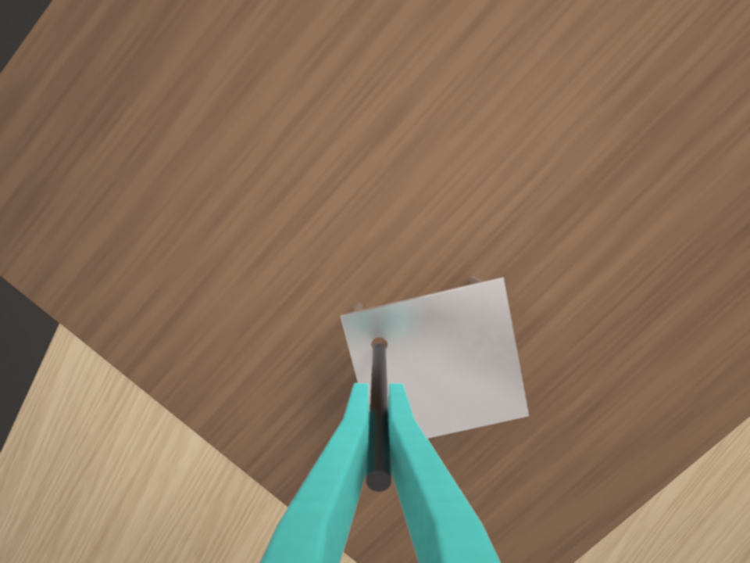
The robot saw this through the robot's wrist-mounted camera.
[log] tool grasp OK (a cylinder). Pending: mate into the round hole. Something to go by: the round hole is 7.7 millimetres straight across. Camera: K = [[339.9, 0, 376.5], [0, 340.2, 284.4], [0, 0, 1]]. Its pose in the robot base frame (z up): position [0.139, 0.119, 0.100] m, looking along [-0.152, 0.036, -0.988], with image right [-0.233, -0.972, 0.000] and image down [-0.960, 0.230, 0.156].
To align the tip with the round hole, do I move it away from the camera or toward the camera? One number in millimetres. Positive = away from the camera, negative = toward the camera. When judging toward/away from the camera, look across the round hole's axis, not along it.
-1.0

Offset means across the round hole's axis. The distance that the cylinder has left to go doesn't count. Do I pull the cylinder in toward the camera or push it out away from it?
Pull it in toward the camera, 1.0 mm.

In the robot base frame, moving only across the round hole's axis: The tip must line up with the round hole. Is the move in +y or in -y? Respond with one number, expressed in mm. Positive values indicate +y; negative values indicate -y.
-0.3

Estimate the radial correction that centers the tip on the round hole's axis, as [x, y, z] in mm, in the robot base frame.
[1.0, -0.3, 0.0]

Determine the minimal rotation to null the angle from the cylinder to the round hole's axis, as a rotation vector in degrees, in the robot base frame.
[2, 5, 0]

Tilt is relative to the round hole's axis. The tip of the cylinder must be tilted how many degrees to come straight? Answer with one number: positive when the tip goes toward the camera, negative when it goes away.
-5°

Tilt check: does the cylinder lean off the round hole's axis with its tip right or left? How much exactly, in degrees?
right, 1 degree
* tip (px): (379, 349)
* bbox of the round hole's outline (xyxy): [371, 337, 387, 353]
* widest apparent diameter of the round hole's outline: 16 px
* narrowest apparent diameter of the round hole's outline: 16 px
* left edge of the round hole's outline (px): (371, 345)
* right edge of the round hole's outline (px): (387, 345)
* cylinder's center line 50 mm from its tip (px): (378, 418)
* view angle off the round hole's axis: 19 degrees
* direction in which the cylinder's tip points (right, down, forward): [0.01, -0.25, 0.97]
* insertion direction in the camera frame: [0.00, -0.16, 0.99]
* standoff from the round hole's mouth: 3.0 mm
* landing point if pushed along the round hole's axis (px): (379, 347)
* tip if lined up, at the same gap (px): (379, 347)
